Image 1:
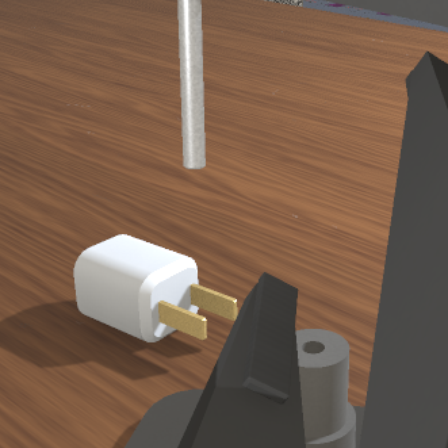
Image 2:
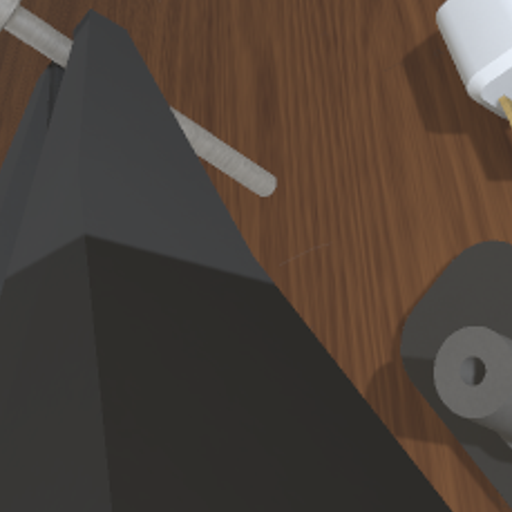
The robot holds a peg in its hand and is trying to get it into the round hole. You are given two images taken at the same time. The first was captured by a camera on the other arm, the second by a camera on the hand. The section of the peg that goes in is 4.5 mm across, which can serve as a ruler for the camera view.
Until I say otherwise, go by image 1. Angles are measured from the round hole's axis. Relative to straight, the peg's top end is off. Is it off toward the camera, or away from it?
away
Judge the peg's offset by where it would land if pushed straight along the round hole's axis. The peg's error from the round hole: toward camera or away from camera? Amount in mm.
Away from camera, 12.1 mm.
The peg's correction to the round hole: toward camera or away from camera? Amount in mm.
Toward camera, 12.1 mm.
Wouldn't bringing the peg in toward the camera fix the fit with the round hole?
Yes
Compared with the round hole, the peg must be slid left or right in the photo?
Right
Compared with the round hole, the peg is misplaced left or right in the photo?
Left
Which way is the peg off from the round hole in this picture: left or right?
left
